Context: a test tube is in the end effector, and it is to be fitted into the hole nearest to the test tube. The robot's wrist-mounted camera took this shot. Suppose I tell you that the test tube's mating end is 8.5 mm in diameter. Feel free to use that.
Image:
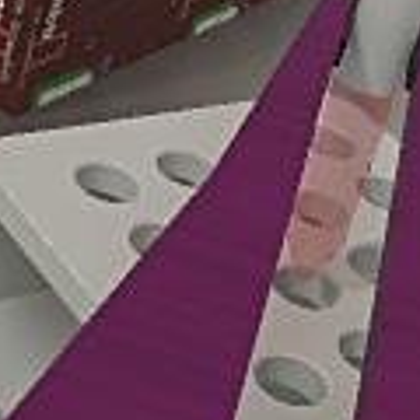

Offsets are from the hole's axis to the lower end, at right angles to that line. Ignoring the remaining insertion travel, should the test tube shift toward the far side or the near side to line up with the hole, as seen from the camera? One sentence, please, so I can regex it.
It should shift toward the far side.
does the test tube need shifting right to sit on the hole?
yes
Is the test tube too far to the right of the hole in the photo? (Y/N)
N
